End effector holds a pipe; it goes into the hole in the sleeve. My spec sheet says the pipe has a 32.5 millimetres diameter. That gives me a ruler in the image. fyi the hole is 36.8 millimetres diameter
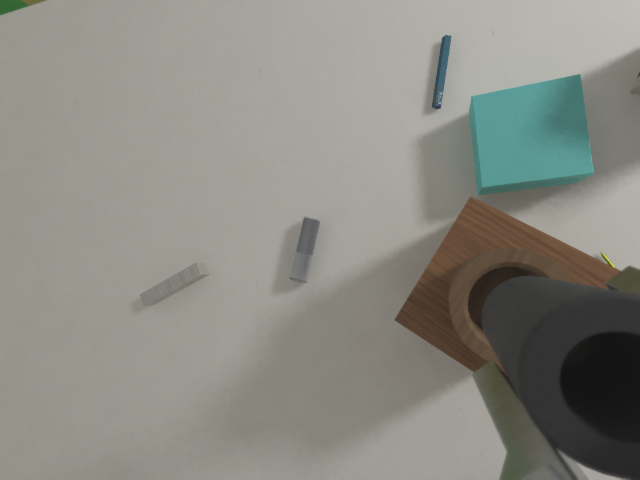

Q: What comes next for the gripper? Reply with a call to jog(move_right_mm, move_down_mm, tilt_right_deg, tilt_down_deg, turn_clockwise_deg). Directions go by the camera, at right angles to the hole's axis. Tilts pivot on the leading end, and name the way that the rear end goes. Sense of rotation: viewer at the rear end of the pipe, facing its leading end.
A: jog(-0.5, -0.6, 0, 0, 0)
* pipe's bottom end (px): (530, 321)
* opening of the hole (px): (512, 307)
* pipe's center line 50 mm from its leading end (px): (581, 357)
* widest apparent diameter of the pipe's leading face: 104 px
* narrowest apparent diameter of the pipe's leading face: 90 px
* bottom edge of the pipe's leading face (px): (532, 367)
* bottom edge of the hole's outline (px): (513, 349)
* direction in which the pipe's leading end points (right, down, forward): [0.32, 0.05, 0.94]
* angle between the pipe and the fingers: 28.3 deg

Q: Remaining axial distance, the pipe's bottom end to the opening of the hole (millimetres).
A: Hard to tell from nearly end-on: roughly 22 to 42 mm. A side view would help.
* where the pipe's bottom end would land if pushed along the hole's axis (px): (513, 308)
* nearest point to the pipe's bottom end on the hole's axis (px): (529, 319)
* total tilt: 0.0 deg
